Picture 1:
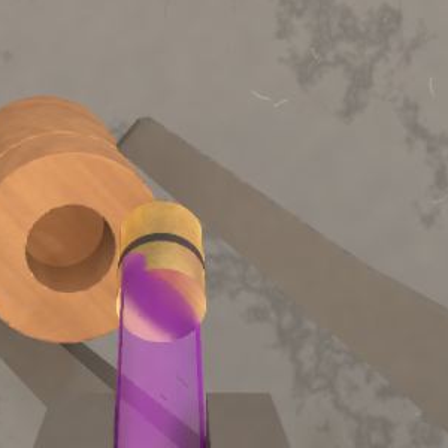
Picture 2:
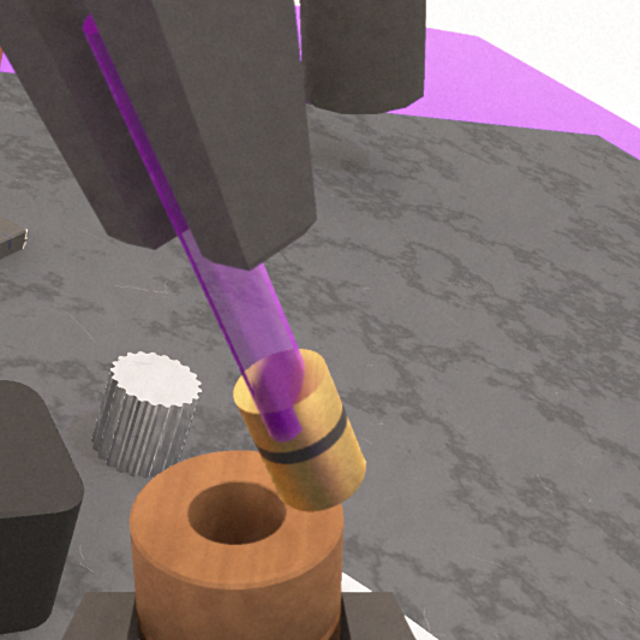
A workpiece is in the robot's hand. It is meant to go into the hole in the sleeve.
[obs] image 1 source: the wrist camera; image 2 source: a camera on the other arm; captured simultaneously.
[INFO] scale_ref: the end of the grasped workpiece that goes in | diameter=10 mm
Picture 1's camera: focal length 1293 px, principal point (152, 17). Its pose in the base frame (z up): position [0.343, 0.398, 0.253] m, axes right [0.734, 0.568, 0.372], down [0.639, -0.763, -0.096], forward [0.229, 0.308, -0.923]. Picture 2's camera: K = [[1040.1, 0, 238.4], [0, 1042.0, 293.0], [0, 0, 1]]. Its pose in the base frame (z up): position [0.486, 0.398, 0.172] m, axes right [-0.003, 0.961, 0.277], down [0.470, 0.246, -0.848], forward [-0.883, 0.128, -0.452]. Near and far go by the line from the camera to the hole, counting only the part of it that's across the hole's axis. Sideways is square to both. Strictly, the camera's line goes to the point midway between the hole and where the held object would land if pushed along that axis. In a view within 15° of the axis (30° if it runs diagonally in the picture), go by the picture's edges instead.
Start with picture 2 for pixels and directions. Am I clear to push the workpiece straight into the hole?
No. Swing the workpiece's rear end 19° right and 5° away from the camera, pivoting on its tip. Move the workpiece 9.6 mm left and 4.7 mm away from the camera. Then push it straight in.
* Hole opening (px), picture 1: (70, 249)
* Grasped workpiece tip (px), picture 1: (160, 234)
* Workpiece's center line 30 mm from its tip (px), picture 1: (161, 405)
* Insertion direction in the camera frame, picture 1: [-0.17, -0.12, 0.98]
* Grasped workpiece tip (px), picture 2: (322, 478)
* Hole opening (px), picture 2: (236, 511)
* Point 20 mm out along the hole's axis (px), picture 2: (232, 361)
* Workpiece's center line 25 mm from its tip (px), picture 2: (240, 292)
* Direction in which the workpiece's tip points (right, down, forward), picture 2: [0.35, 0.80, 0.48]
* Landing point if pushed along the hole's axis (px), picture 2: (321, 538)
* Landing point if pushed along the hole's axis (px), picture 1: (149, 216)
